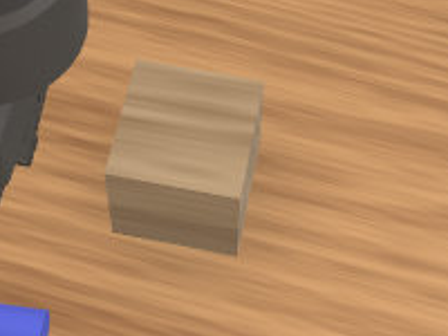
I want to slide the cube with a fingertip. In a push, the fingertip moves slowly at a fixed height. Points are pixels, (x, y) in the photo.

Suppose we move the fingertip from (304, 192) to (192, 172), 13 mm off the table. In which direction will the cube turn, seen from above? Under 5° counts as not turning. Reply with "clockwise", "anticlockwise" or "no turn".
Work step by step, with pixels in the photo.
In the photo, it goes mostly left.
The center of mass is at (186, 158). Projected to the push's height, it's at (187, 172).
The push's line passes through the center of mass.
Pushing left, through the center of mass, slides it with almost no turn.
Answer: no turn
